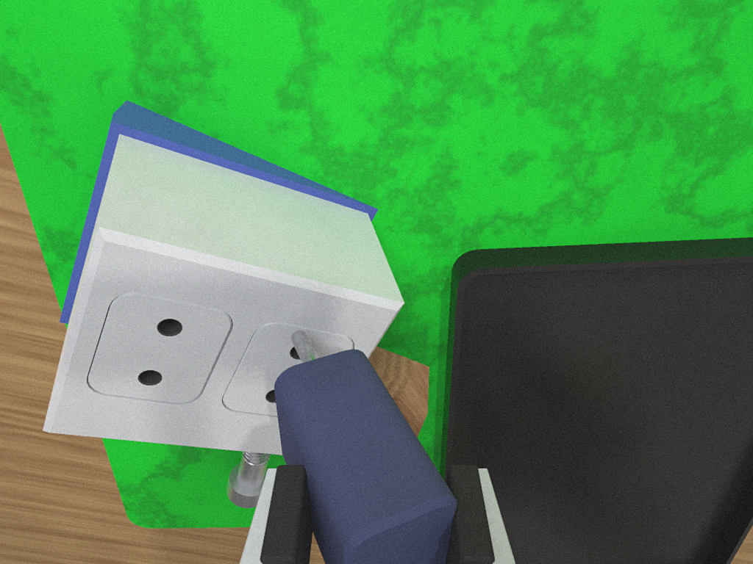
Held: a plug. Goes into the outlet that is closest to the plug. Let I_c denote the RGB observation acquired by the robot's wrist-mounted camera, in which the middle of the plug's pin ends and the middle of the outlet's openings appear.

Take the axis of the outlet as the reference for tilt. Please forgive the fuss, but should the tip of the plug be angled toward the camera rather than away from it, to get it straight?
Yes
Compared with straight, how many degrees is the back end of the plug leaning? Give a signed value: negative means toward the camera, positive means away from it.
-2°
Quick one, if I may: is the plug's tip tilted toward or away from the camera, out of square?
Away
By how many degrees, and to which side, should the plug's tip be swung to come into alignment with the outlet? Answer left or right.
11 degrees, right
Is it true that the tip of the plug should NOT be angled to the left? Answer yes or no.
yes
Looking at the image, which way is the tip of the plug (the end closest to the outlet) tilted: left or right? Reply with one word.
left
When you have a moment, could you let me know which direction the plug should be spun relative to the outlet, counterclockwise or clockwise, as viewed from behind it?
Clockwise
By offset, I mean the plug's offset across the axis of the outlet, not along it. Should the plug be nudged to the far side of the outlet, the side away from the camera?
Yes
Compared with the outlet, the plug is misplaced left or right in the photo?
Right
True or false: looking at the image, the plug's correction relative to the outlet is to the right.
False
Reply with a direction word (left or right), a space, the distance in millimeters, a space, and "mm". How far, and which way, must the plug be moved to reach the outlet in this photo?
left 4 mm
